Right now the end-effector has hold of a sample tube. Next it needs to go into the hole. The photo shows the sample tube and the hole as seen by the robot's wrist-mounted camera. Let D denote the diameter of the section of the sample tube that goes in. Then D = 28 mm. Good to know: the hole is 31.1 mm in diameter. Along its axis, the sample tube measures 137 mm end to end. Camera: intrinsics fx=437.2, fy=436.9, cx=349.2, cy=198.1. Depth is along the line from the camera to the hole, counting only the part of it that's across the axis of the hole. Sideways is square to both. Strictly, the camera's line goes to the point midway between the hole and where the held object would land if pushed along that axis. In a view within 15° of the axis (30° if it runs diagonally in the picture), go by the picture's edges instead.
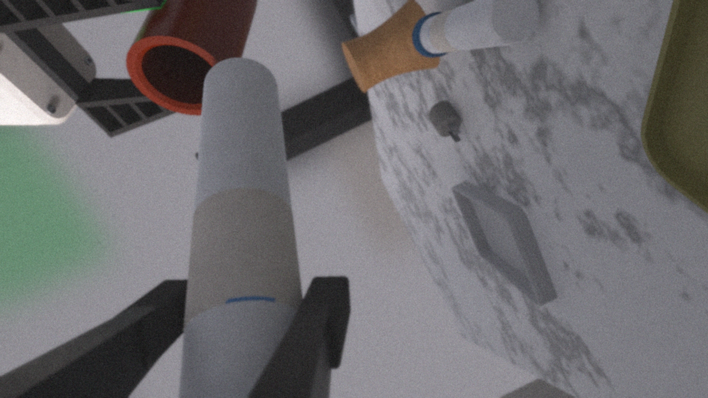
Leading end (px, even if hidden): [241, 88]
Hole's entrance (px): [180, 79]
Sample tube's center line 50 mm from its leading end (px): [243, 178]
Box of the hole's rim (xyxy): [140, 47, 218, 106]
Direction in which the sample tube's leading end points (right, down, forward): [-0.18, -0.73, 0.66]
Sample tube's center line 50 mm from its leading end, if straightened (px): [212, 194]
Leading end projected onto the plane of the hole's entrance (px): [245, 74]

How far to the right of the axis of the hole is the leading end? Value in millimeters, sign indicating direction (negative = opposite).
22.9

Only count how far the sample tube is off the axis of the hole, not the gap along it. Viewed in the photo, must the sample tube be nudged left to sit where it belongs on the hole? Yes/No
Yes

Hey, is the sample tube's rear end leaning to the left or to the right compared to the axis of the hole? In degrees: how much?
Right, 8 degrees

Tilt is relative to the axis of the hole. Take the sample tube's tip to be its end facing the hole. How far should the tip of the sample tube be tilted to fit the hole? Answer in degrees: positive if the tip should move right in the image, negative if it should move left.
+8°

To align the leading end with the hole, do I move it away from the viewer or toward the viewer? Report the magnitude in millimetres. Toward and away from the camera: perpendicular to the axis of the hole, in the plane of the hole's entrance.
Away, 16.4 mm

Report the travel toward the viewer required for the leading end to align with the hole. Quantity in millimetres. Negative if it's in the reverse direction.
-16.4

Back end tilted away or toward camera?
toward

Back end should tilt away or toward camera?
away
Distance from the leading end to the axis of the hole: 28.2 mm
